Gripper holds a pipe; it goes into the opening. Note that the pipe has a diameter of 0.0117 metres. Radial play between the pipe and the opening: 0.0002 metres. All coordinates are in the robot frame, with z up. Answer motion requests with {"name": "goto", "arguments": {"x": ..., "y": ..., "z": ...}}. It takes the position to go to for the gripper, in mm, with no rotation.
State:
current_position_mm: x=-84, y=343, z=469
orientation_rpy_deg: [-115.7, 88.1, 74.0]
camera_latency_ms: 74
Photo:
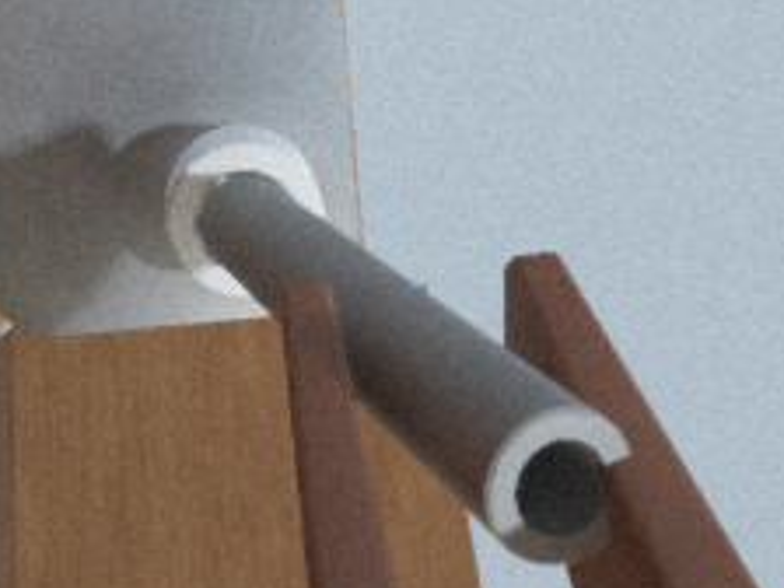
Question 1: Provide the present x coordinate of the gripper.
-84
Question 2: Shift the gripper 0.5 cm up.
{"name": "goto", "arguments": {"x": -84, "y": 343, "z": 474}}
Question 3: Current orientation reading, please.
[-115.7, 88.1, 74.0]
